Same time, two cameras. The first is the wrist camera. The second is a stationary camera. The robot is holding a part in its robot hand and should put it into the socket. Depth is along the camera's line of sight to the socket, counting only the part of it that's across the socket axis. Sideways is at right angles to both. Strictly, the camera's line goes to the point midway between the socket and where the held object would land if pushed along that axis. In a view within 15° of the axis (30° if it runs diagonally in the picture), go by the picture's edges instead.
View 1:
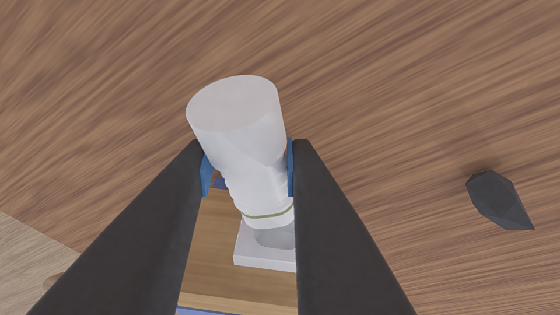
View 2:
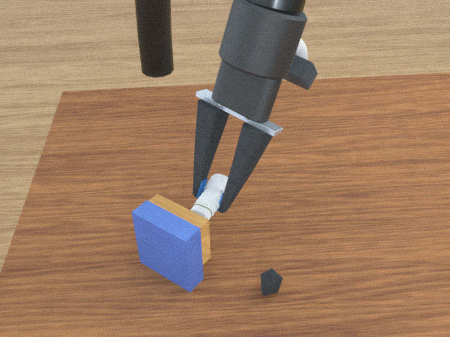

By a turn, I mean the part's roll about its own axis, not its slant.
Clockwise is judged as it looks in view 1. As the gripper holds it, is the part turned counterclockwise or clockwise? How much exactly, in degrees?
0°
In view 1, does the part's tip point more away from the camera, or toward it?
away
